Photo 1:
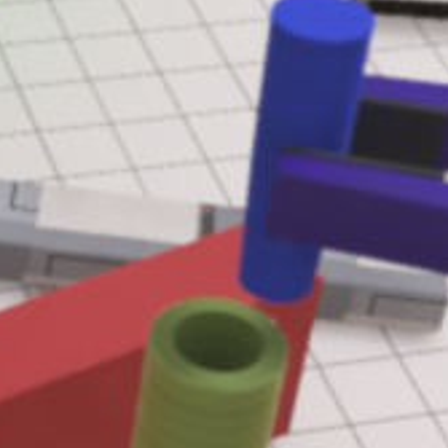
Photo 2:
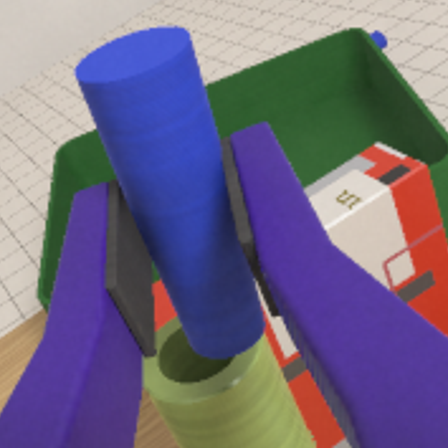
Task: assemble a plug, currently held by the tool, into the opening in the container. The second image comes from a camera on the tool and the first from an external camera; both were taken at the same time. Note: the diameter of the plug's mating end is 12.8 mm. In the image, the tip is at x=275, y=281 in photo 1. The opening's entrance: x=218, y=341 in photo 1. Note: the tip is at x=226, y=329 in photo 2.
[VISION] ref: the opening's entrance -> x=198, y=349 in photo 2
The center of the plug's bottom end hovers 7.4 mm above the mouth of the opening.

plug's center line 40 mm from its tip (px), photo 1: x=320, y=28
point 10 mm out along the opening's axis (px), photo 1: x=228, y=287
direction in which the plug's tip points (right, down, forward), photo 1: [-0.06, 0.77, 0.63]
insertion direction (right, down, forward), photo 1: [-0.06, 0.71, 0.70]
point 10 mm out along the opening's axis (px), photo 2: x=174, y=301
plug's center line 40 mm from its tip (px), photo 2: x=136, y=68
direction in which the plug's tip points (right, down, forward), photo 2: [0.32, 0.81, 0.50]
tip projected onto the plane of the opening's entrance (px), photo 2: x=244, y=366
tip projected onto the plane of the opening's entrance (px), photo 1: x=267, y=320
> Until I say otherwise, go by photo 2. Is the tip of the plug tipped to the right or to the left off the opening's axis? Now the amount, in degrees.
left, 5°
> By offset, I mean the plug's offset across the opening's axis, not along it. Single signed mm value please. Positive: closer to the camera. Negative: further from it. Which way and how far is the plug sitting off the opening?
7.6
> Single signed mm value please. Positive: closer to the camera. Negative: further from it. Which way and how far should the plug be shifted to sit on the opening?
-7.6
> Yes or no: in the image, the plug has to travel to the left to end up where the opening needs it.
Yes
